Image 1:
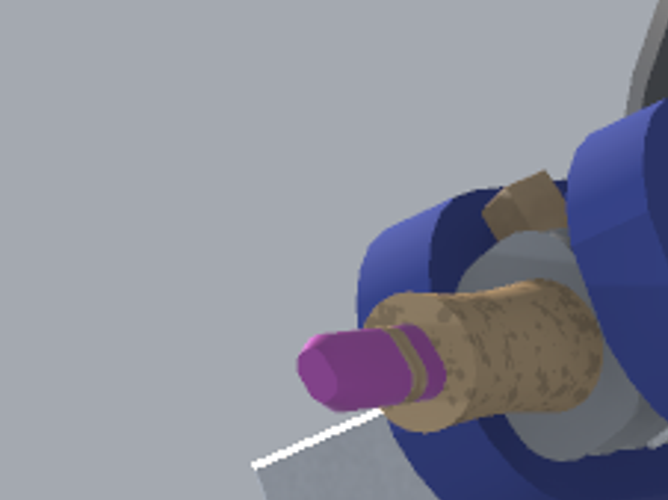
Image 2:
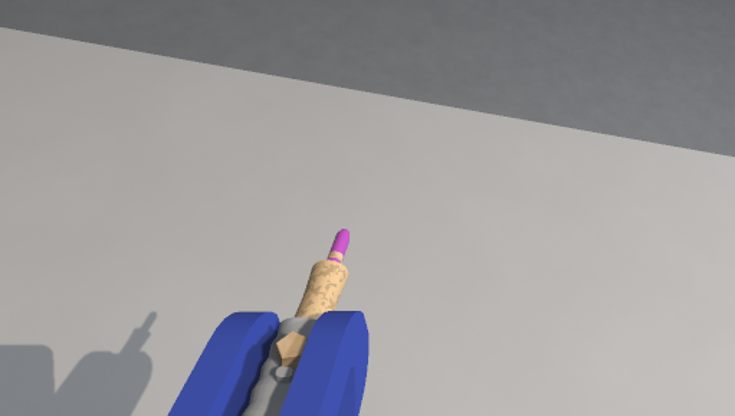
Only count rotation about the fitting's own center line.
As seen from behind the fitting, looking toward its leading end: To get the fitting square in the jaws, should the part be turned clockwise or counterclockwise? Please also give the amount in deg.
12.9° counterclockwise
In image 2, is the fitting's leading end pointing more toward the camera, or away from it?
Away
